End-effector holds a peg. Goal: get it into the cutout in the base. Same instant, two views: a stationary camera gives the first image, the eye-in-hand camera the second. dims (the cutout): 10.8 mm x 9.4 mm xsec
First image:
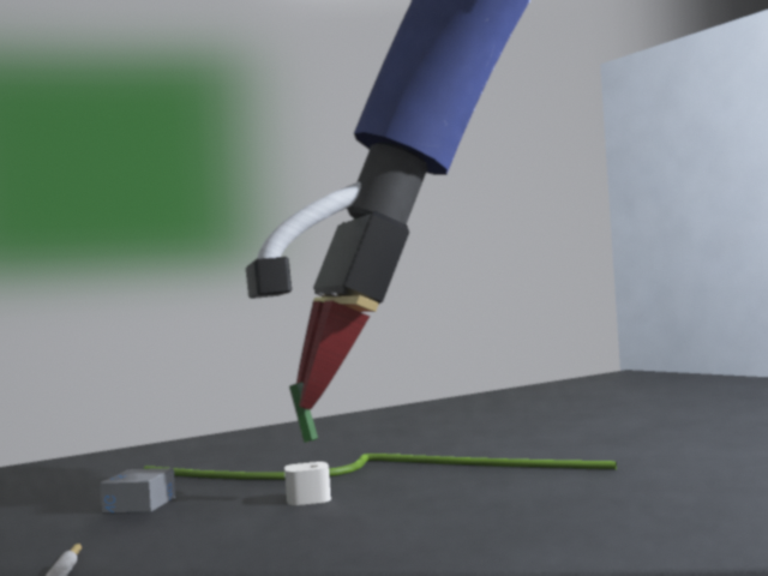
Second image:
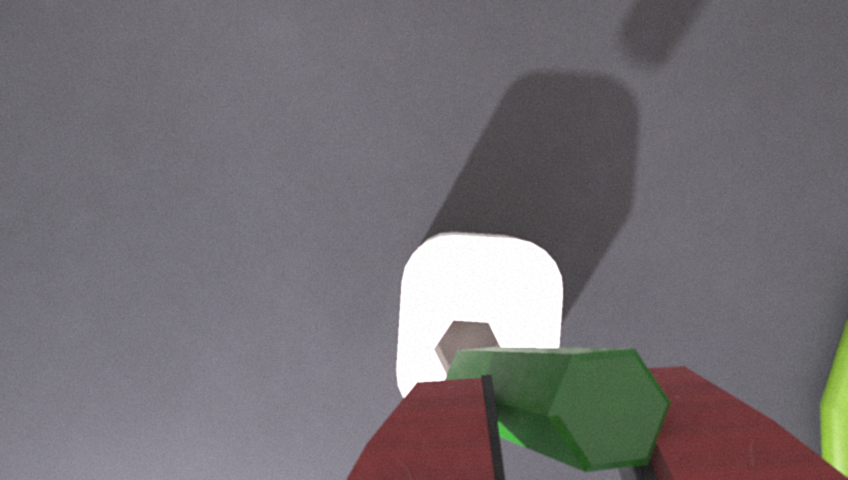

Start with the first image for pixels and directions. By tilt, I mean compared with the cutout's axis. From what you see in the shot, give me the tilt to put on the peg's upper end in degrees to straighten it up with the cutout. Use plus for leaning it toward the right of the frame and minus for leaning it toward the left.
11°
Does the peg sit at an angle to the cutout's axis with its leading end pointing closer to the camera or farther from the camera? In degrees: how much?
11 deg closer
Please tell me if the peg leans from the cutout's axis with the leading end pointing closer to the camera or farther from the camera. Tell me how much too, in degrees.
11 deg closer
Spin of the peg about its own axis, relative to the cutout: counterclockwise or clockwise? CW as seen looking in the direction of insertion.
Counterclockwise
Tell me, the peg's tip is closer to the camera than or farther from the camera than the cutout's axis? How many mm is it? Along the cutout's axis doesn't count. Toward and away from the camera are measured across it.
0.9 mm farther
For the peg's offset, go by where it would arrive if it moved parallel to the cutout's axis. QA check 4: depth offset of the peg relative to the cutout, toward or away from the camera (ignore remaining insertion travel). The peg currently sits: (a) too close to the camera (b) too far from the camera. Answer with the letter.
b
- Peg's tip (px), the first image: (310, 440)
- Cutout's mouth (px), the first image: (311, 466)
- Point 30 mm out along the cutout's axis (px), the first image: (308, 421)
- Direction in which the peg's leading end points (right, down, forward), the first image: [0.28, 0.94, -0.17]
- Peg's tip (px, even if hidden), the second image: (479, 383)
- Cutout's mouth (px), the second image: (468, 351)
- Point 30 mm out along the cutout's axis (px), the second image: (477, 401)
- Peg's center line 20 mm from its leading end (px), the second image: (530, 393)
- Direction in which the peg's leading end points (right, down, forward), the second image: [-0.19, 0.14, 0.97]
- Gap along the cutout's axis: 16.9 mm
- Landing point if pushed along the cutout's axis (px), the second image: (474, 358)
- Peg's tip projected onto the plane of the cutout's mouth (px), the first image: (312, 466)
